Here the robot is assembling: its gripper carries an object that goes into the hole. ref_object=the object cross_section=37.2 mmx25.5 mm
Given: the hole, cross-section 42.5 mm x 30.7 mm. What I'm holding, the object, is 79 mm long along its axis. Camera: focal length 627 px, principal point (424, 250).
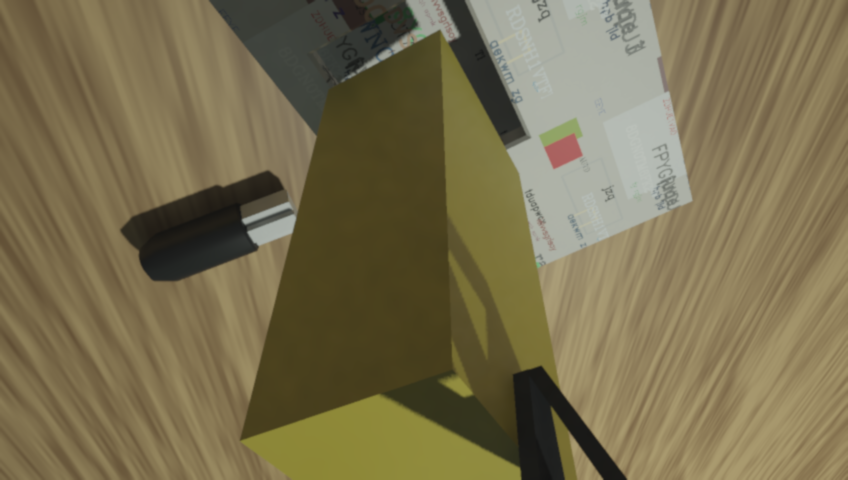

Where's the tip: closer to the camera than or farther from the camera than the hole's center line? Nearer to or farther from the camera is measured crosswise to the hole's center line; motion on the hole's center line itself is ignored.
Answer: Farther
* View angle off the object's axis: 31°
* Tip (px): (428, 133)

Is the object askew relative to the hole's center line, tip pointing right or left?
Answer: Right

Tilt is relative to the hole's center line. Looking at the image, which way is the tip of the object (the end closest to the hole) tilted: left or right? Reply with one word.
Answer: right

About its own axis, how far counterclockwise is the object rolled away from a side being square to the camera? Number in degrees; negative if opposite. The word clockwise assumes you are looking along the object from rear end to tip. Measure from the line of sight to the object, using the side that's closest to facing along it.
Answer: +29

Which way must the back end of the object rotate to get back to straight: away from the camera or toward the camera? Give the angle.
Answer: Away from the camera, 7°

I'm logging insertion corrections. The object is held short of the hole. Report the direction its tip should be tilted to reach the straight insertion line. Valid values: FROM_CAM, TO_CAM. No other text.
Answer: TO_CAM
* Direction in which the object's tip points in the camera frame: [0.00, -0.66, 0.75]
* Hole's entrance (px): (429, 99)

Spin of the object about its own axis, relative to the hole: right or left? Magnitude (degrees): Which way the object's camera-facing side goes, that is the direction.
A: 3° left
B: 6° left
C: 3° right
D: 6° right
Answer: A
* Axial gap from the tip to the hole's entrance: 5.5 mm
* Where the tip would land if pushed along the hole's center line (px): (424, 118)
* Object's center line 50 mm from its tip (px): (428, 305)

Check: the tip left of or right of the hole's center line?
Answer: Left
